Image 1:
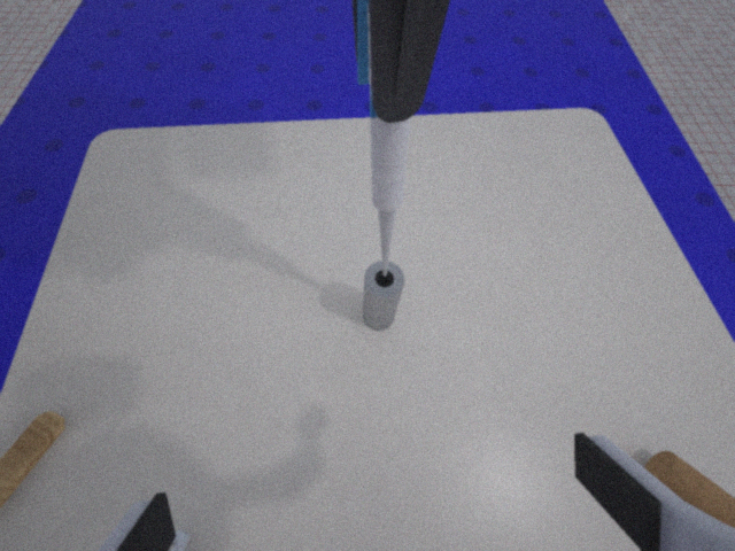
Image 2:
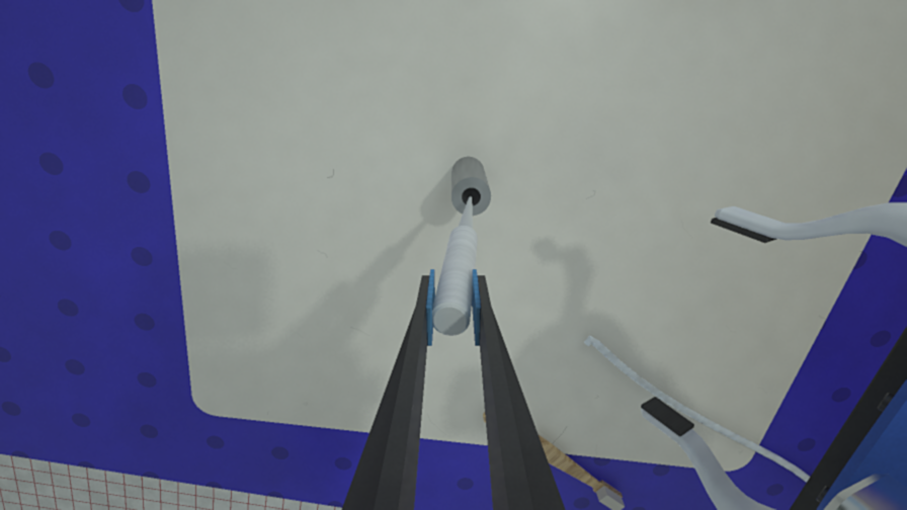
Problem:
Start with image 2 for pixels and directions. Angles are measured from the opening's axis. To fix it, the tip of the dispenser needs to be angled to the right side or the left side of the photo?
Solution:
It needs to be angled to the left side.
